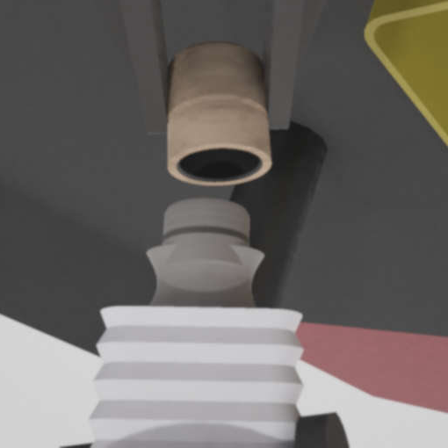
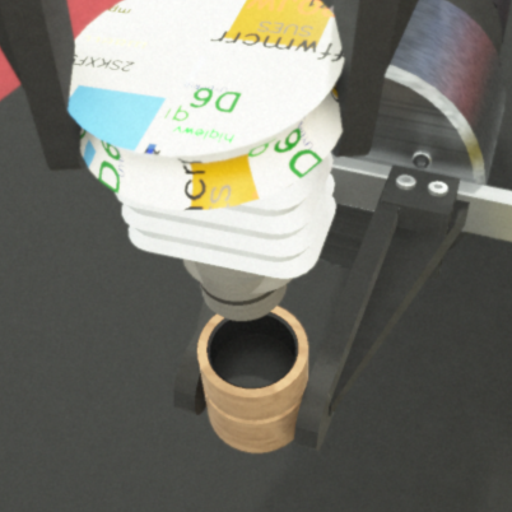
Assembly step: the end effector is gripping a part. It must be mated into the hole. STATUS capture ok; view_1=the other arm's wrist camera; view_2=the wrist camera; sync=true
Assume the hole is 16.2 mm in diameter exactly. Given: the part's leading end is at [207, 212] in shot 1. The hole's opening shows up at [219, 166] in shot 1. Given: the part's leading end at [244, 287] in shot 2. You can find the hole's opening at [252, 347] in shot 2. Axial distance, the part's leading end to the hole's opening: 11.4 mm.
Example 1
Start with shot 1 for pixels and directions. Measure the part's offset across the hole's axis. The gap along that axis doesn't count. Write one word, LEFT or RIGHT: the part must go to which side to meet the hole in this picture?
RIGHT
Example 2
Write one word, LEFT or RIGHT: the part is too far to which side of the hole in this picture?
LEFT
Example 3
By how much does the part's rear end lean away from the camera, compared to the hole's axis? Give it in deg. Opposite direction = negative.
-1
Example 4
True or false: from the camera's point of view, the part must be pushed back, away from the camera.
True
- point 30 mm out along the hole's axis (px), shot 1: [226, 321]
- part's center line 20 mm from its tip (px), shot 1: [202, 325]
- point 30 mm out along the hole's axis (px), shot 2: [243, 248]
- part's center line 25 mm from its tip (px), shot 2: [226, 193]
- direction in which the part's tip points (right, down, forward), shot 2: [0.13, 0.68, 0.72]
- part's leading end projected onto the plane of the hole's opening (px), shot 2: [248, 322]
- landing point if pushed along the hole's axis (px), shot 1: [205, 156]
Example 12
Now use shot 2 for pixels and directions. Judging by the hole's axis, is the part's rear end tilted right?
no
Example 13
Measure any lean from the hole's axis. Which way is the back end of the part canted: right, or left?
It's canted left.
